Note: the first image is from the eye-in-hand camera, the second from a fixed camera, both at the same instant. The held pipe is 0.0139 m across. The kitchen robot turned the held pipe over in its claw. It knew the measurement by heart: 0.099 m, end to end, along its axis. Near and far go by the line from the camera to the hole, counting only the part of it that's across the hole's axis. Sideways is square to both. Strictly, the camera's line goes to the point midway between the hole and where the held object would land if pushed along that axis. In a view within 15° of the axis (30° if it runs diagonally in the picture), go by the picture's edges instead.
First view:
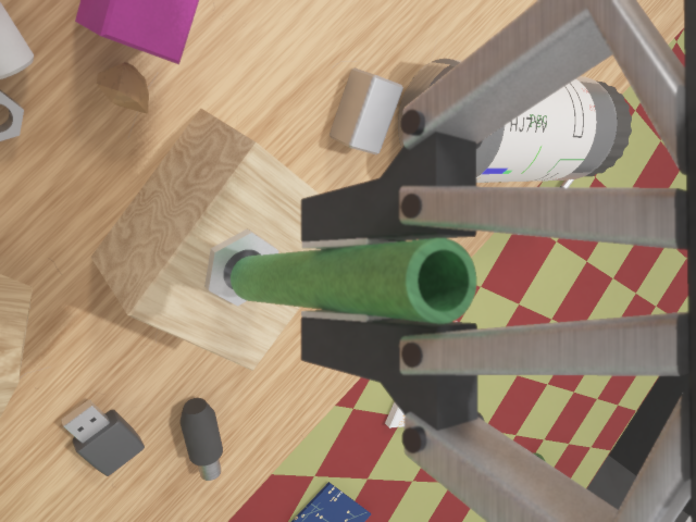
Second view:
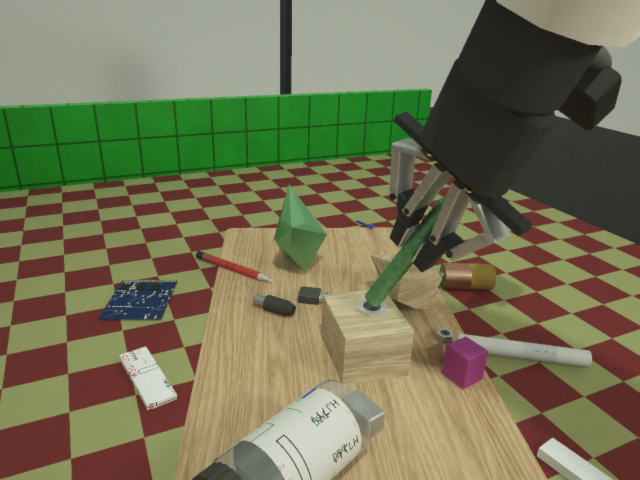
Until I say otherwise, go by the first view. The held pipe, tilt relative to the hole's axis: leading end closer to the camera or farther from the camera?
farther
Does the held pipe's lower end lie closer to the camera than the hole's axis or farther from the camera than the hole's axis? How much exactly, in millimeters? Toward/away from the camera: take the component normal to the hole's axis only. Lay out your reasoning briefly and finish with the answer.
The first view: leading end at [252, 278], hole at [244, 270]
The second view: leading end at [372, 299], hole at [371, 306]
Let g be the gap along the axis, d the offset away from the first view's camera, and s the offset downward in the first view
s ≈ 0.0 mm
In the first view it looks 3.5 mm out along the axis: 0.61 g + 0.79 d = 3.5
In the second view it looks 5.0 mm out along the axis: 0.85 g - 0.1 d + 0.51 s = 5.0
Solving: g = 5.9 mm, d = -0.1 mm
=> 0.1 mm closer
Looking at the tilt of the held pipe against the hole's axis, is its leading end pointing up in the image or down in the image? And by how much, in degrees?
12° down
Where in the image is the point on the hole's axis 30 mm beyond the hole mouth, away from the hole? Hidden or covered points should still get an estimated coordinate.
[292, 316]
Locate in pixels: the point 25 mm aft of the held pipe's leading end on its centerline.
[281, 278]
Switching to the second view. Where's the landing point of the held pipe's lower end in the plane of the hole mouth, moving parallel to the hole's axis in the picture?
[372, 306]
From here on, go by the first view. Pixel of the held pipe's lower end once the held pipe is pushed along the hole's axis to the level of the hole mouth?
[244, 270]
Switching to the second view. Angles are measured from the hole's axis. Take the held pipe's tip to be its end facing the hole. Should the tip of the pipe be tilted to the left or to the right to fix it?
The tip should be tilted to the right.
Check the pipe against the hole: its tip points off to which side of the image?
Left
